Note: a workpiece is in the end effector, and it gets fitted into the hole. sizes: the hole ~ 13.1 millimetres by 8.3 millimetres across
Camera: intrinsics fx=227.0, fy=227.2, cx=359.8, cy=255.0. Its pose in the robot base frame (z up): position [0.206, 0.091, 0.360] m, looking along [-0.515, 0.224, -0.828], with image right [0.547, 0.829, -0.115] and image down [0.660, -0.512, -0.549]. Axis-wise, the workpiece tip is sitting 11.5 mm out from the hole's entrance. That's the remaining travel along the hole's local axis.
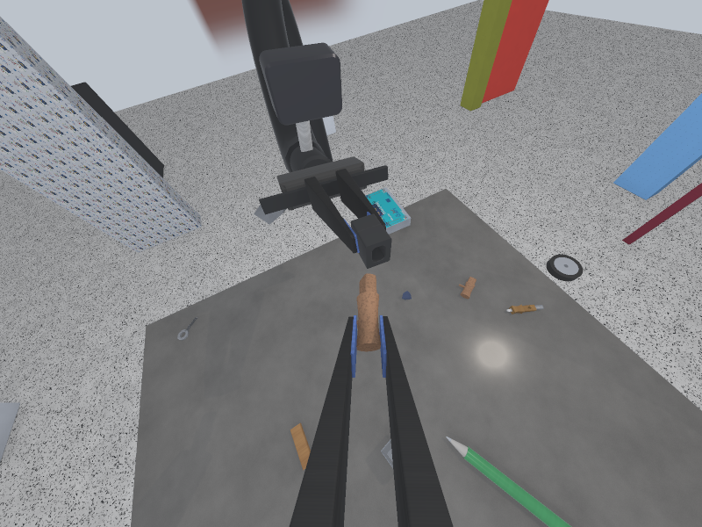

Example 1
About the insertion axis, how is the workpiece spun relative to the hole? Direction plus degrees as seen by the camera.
CW 23°
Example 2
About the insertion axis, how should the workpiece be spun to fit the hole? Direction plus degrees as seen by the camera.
CCW 23°
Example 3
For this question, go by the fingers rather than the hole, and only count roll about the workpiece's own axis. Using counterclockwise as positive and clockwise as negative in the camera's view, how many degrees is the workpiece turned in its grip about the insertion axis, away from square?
-23°
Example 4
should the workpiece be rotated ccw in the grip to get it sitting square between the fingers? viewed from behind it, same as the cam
yes
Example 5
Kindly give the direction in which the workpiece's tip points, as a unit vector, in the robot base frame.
[-0.83, 0.55, -0.05]
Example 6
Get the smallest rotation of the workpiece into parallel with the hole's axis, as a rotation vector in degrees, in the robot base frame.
[-1, 0, 23]
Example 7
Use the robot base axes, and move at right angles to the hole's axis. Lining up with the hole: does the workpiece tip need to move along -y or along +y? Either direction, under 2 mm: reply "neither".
+y
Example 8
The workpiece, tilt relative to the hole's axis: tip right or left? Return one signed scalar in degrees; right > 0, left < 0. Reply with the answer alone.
+23
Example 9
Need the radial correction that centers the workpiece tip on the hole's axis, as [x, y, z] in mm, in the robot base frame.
[2.1, 12.3, 1.0]
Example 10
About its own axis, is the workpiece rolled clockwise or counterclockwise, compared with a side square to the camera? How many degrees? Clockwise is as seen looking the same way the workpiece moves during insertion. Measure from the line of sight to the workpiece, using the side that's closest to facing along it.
Clockwise, 23°
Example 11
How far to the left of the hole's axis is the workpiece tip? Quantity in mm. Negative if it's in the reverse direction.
+12.5
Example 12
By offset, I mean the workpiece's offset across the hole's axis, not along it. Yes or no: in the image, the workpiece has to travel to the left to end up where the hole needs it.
No
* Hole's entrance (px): [378, 254]
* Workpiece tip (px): [367, 278]
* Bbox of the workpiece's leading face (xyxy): [358, 272, 376, 284]
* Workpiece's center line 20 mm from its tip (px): [368, 313]
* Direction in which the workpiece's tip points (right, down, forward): [0.01, -0.80, 0.60]
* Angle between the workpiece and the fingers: 31°
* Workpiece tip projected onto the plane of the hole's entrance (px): [359, 263]
